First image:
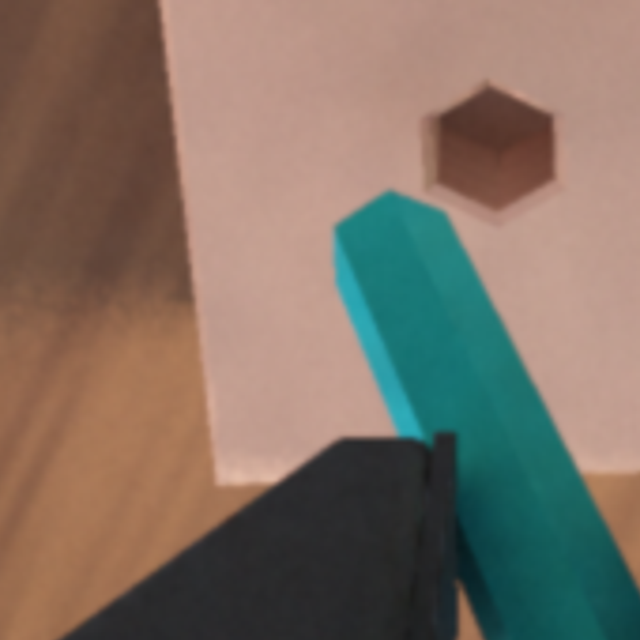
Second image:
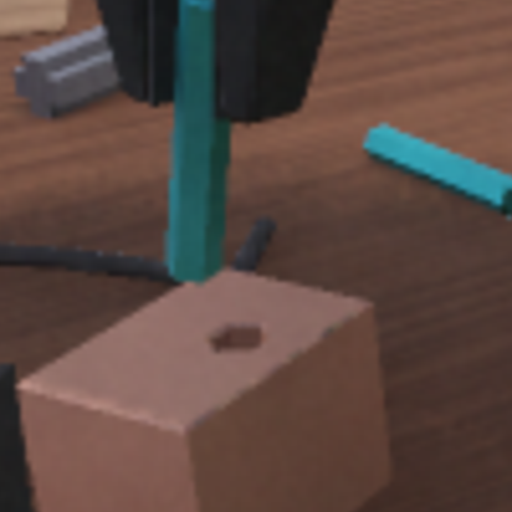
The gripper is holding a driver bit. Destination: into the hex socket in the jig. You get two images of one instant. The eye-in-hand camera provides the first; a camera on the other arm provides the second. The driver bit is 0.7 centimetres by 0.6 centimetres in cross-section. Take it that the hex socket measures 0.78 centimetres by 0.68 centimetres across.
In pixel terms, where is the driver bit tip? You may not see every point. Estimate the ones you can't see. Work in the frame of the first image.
[388, 243]
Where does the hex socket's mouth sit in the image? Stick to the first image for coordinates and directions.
[493, 154]
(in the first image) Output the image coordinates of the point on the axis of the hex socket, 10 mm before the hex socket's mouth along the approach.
[489, 236]
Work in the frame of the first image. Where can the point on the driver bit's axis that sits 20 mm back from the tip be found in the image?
[484, 451]
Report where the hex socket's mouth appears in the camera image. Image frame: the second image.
[239, 336]
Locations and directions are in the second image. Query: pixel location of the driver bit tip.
[193, 270]
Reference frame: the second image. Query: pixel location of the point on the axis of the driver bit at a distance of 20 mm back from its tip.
[201, 141]
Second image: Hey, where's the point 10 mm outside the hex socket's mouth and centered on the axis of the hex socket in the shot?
[229, 267]
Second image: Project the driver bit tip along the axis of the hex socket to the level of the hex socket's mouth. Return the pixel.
[202, 330]
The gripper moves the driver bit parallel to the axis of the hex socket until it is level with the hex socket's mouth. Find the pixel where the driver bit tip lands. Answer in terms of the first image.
[398, 170]
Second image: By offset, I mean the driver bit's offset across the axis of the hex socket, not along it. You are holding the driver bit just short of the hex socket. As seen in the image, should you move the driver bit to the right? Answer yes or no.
Yes
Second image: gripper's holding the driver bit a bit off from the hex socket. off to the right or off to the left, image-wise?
to the left
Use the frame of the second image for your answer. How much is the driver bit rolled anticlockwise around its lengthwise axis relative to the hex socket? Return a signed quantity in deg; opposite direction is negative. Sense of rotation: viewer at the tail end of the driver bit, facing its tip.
-2
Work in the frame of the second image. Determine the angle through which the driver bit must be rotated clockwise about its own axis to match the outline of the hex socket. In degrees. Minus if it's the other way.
-2
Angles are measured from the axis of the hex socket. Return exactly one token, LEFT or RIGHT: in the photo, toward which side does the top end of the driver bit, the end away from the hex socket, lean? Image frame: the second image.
RIGHT
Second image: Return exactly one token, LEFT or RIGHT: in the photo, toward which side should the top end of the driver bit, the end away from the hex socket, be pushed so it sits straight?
LEFT
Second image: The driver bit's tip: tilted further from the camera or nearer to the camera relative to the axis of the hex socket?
further
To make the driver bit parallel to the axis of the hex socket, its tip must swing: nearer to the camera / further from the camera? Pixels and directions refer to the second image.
nearer
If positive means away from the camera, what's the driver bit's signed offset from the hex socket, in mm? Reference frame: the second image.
+3.2 mm
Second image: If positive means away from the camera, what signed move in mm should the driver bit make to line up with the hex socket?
-3.2 mm
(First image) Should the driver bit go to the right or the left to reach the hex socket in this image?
The right
